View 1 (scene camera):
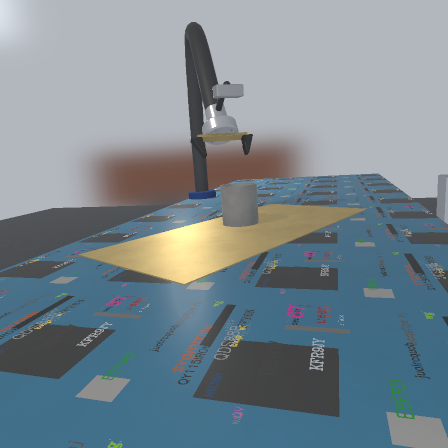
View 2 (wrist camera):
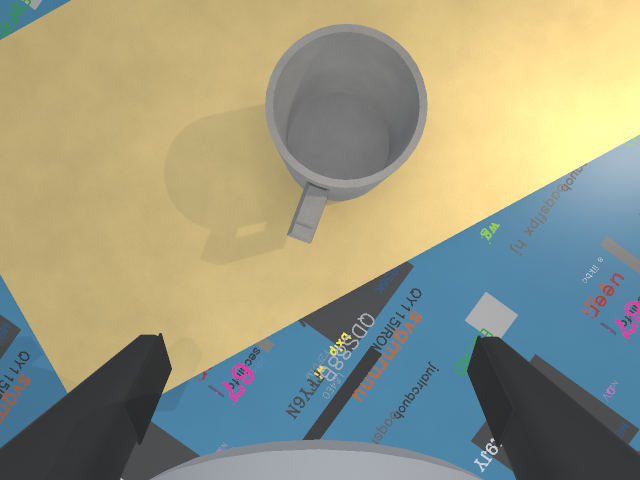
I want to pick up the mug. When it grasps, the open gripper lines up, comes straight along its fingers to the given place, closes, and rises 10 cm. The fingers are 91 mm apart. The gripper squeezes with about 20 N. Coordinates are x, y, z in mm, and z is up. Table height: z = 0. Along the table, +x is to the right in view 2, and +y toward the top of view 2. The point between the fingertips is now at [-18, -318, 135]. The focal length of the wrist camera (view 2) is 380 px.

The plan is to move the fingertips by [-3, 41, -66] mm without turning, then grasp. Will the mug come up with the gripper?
No.
